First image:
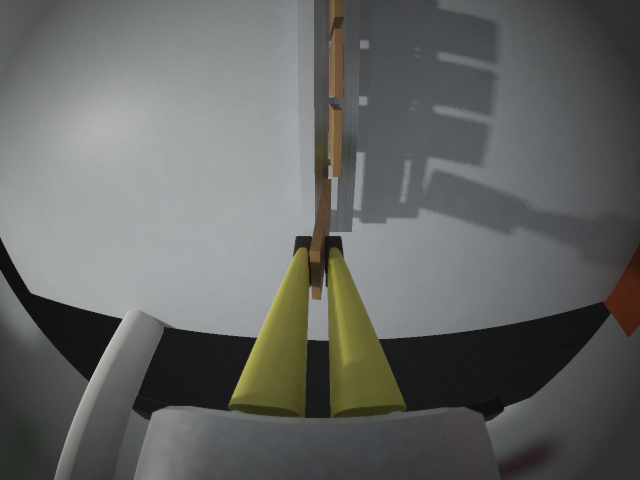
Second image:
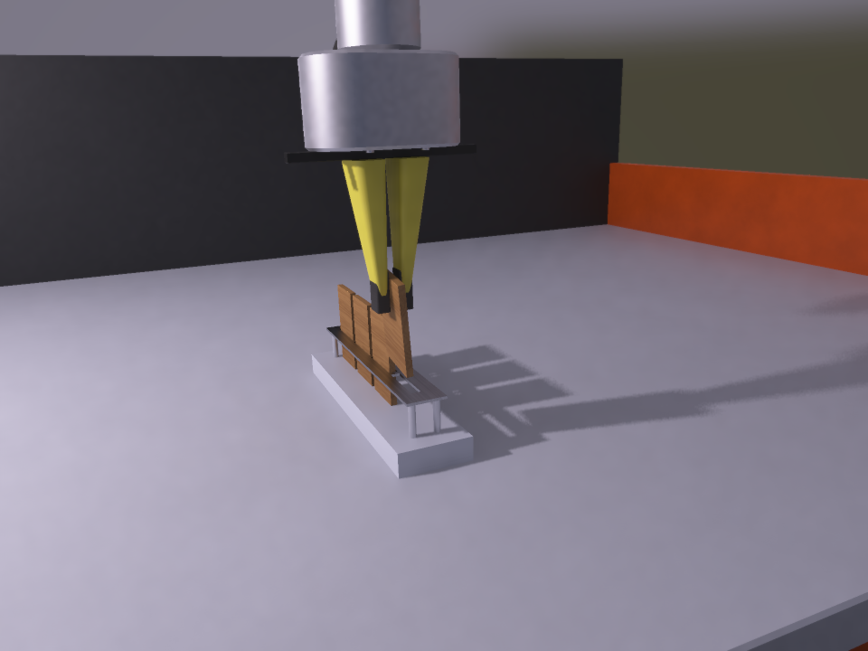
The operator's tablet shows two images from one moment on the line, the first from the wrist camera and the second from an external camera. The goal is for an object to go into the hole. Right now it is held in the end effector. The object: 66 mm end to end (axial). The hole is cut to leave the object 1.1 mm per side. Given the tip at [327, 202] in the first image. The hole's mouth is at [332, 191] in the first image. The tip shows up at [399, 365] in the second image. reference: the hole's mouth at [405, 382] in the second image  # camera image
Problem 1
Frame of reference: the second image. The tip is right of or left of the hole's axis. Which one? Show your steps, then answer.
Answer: Tip at [399, 365], hole at [405, 382]
Gap along the axis ≈ 14.5 mm
Pushed straight in, it lands at [400, 385]
Its miss has a component of 4.5 px left
Scale that way ≈ 1.46 px/mm
Offset = 4.5 / 1.46 = 3.1 mm
=> left

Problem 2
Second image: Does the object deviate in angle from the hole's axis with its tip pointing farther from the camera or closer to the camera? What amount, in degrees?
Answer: 10 degrees farther

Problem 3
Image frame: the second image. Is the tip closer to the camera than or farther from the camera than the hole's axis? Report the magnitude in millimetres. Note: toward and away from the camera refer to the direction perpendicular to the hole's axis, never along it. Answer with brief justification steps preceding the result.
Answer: The second image: tip at [399, 365], hole at [405, 382]
The first image: tip at [327, 202], hole at [332, 191]
Let g be the gap along the axis, d the offset away from the second image's camera, and s the offset to the right in the second image
s ≈ -3.1 mm
In the second image it looks 12.2 mm out along the axis: 0.93 g + 0.37 d = 12.2
In the first image it looks 7.2 mm out along the axis: 0.38 g - 0.82 d + 0.43 s = 7.2
Solving: g = 14.6 mm, d = -3.7 mm
=> 3.7 mm closer

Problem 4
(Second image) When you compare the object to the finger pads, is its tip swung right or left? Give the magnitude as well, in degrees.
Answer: 6 degrees right

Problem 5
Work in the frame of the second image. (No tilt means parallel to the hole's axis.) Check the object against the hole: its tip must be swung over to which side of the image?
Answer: Left

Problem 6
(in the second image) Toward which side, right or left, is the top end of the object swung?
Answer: left
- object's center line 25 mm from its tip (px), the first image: [323, 225]
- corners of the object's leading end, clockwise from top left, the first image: [324, 178], [331, 178], [330, 223], [324, 223]
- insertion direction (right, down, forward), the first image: [0.00, -0.55, 0.84]
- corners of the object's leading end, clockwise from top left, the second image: [387, 354], [393, 352], [413, 376], [406, 378]
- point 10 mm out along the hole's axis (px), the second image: [404, 369]
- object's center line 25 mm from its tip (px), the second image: [396, 332]
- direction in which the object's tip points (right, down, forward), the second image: [0.07, 0.89, 0.46]
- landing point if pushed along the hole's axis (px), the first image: [327, 194]
